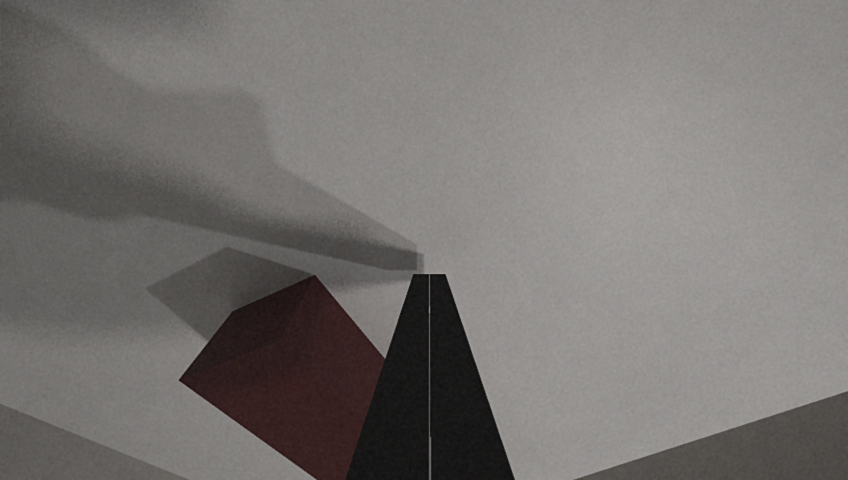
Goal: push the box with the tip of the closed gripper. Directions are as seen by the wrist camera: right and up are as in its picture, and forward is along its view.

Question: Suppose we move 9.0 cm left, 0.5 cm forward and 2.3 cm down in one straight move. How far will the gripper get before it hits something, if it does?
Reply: About 3.6 cm
